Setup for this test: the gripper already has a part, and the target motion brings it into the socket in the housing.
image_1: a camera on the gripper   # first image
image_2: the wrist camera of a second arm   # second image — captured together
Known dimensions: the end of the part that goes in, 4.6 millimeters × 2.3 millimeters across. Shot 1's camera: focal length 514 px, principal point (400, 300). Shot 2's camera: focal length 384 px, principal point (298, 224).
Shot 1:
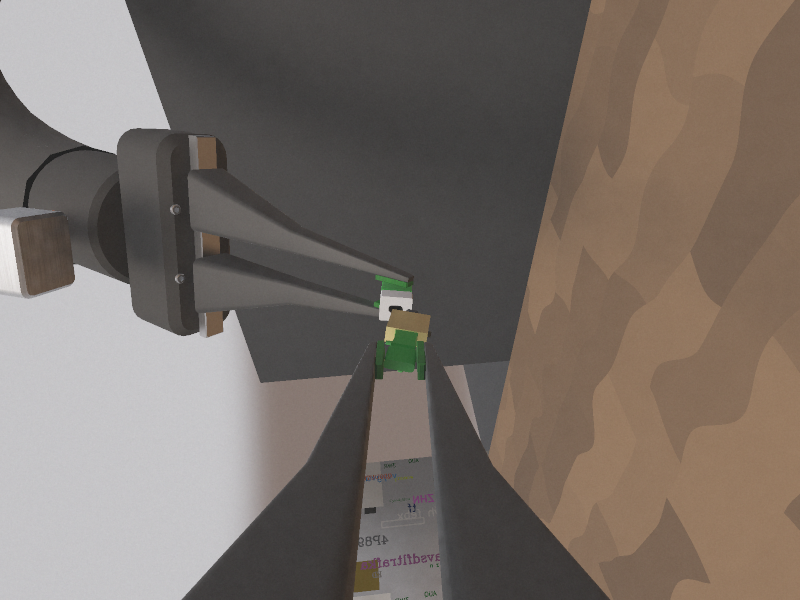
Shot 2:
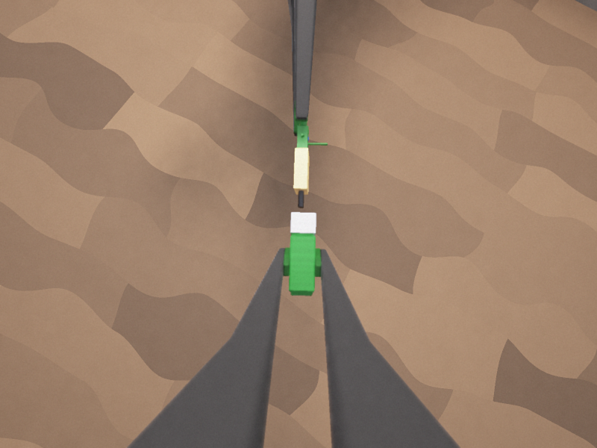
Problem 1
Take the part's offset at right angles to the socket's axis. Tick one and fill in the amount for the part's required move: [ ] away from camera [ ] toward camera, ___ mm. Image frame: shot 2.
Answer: Toward camera, 6 mm
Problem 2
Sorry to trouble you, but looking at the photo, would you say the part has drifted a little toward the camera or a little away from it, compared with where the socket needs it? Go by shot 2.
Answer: away
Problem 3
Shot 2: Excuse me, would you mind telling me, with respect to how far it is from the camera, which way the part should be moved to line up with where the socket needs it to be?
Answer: Nearer the camera
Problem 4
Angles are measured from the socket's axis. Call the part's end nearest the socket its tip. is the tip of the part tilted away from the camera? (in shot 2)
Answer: yes
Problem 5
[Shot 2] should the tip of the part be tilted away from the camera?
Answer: no
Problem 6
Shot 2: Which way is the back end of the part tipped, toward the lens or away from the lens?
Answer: Toward the lens
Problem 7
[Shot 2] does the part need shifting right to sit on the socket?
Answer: yes
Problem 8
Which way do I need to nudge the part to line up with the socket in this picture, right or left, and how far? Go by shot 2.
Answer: Right, 1 mm
